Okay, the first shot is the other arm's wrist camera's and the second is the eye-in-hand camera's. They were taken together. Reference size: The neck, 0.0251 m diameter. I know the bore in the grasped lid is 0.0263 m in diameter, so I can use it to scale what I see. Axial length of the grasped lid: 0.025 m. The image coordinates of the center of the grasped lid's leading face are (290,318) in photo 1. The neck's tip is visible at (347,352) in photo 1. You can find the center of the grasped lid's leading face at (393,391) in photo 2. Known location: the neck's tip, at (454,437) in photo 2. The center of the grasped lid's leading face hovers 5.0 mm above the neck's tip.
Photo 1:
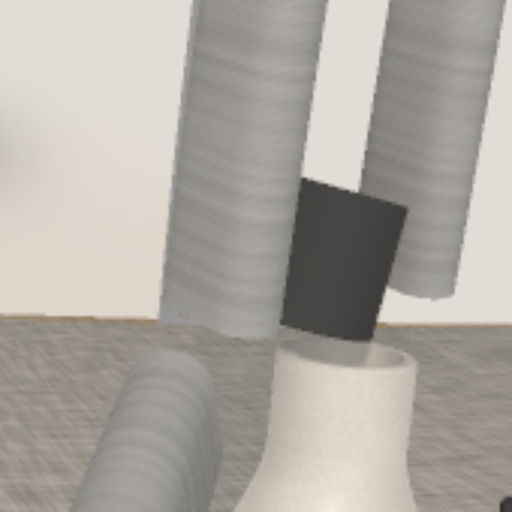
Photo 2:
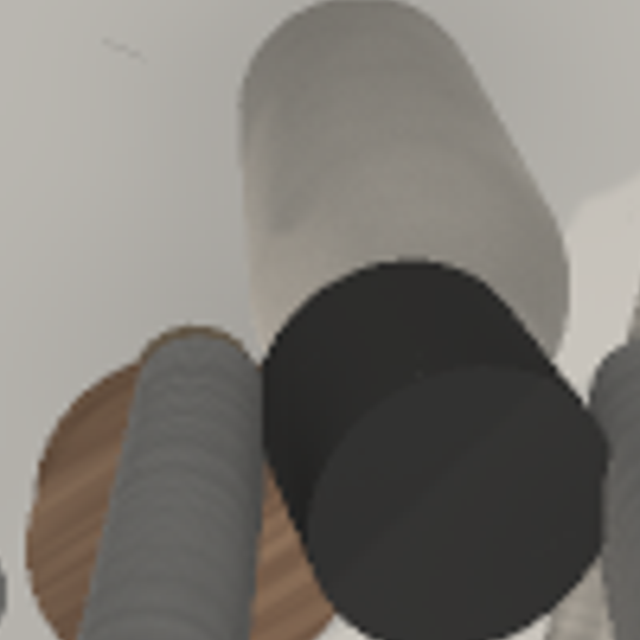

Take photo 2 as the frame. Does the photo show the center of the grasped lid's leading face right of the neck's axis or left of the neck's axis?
left
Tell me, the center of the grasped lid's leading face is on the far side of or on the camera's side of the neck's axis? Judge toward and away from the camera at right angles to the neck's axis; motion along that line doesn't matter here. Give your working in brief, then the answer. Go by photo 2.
Photo 2: leading end at (393,391), neck at (454,437)
Photo 1: leading end at (290,318), neck at (347,352)
Let g be the gap along the axis, d the offset away from photo 2's camera, and s the offset to the right in photo 2
s ≈ -4.9 mm
In photo 2 it looks -6.3 mm out along the axis: 0.45 g + 0.89 d + 0.02 s = -6.3
In photo 1 it looks 4.9 mm out along the axis: 0.98 g - 0.09 d + 0.18 s = 4.9
Solving: g = 5.0 mm, d = -9.5 mm
Answer: camera's side
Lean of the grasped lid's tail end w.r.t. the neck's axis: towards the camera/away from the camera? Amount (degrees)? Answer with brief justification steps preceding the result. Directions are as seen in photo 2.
Leading end at (393,391)
20 mm back along its center line: (450,488)
If it were straight, that would be at (414,480)
The difference has a component of 19.2 px away from the camera
At about 9.7 px/mm, that's 19.2 / 9.7 = 2.0 mm
Its tail end leans asin(2.0 / 20) = 6° that way, so its leading end points towards the camera
Answer: away, 6°
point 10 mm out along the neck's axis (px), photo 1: (353,297)
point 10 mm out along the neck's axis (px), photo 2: (467,480)
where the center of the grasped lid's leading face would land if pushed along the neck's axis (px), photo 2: (389,371)
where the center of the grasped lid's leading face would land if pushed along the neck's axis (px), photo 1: (287,345)
